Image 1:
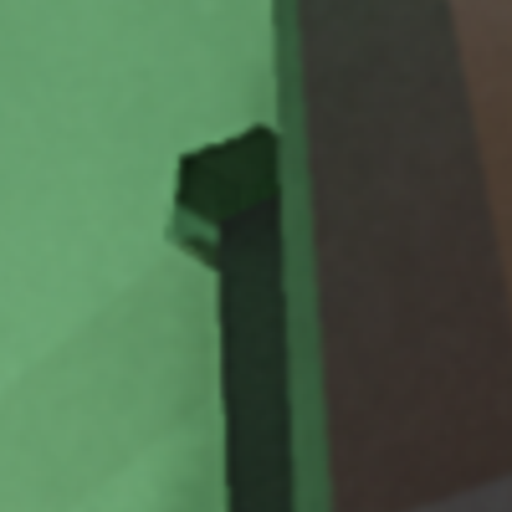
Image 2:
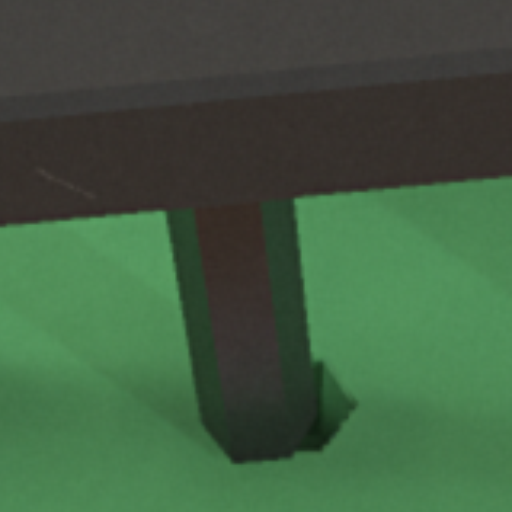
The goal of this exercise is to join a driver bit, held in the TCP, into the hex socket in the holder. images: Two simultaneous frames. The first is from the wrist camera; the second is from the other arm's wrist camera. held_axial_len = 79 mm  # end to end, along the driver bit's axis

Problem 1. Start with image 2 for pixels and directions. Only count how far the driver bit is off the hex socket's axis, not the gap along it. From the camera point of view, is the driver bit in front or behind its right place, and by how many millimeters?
In front, 1.9 mm
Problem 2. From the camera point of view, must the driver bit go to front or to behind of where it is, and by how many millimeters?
To behind, 1.9 mm
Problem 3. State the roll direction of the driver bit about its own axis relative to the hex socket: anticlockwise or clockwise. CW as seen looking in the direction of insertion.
anticlockwise
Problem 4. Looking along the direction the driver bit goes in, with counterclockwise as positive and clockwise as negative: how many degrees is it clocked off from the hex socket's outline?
6°
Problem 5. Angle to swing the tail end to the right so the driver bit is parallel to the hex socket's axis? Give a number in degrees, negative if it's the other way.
+4
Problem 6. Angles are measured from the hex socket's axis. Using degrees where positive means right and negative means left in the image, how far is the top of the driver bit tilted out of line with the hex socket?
-4°
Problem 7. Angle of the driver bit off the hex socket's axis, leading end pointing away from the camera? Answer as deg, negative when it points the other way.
+1
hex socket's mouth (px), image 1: (251, 206)
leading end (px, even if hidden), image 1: (288, 248)
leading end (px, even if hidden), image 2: (259, 422)
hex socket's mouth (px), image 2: (289, 401)
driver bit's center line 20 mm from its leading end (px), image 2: (234, 242)
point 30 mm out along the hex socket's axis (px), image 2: (293, 107)
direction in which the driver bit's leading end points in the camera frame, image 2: [0.07, 0.46, 0.88]
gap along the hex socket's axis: 0.4 mm
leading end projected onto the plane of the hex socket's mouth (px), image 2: (259, 425)
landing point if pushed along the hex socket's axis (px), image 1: (287, 244)
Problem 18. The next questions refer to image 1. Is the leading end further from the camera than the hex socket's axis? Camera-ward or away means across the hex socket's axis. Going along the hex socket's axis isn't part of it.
yes
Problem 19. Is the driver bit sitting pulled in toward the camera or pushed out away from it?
Pushed out away from the camera, 2.2 mm.
